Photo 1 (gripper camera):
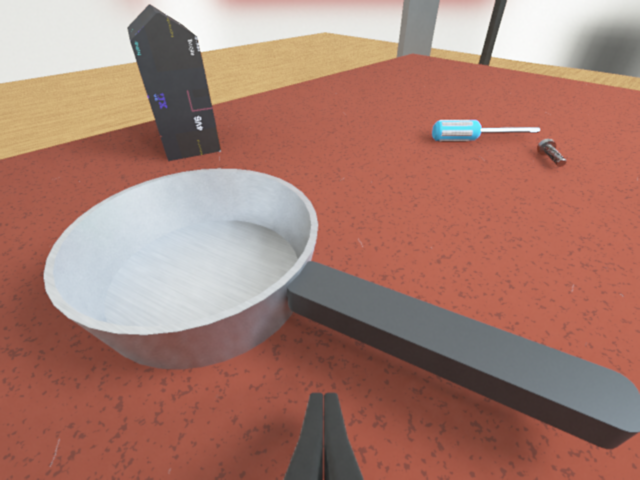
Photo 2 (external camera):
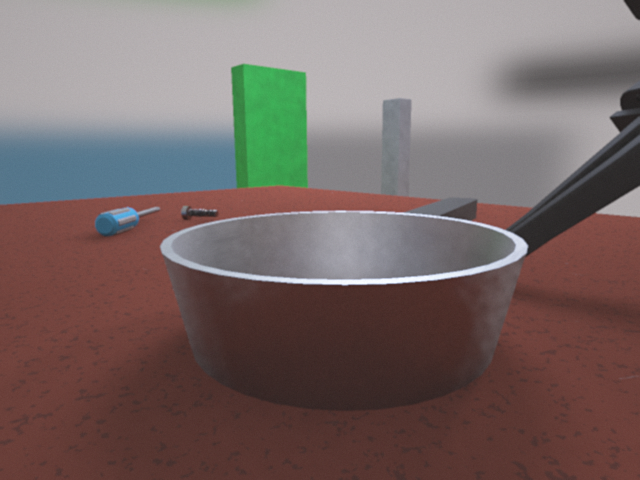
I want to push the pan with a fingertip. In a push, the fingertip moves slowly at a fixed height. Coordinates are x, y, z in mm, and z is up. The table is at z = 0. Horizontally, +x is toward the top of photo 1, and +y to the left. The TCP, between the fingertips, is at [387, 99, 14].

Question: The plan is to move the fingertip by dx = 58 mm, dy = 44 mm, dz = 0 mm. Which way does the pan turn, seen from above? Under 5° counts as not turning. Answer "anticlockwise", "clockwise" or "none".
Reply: none

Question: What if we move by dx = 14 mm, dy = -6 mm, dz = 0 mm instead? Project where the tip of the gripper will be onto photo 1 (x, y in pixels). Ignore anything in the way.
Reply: [337, 378]
